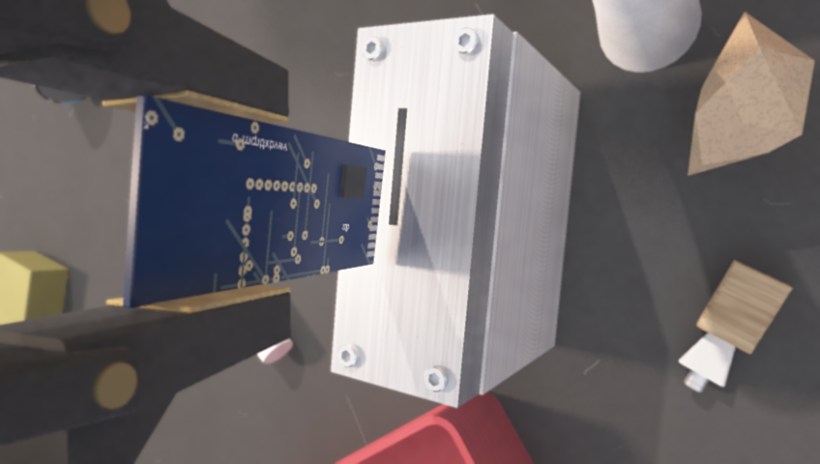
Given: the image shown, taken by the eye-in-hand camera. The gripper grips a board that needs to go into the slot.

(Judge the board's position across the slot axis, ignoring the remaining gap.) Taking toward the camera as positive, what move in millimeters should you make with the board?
1.8 mm

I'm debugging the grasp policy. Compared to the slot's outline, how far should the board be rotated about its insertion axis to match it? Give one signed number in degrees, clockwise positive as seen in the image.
-2°

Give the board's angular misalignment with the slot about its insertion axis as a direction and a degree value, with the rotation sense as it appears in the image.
clockwise 2 deg

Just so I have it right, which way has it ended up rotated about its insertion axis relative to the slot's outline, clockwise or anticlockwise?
Clockwise

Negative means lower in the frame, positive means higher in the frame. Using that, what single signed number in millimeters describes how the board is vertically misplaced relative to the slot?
-10.0 mm

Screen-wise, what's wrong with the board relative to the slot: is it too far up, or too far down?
It's too far down on the screen.

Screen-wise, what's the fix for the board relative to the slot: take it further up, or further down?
Take it further up on the screen.

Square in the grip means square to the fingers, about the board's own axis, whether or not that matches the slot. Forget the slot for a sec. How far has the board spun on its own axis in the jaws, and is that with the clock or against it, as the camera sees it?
7 degrees with the clock

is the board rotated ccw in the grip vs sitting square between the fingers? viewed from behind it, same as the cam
no

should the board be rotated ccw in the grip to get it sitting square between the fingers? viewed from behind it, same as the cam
yes

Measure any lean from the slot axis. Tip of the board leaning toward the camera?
No
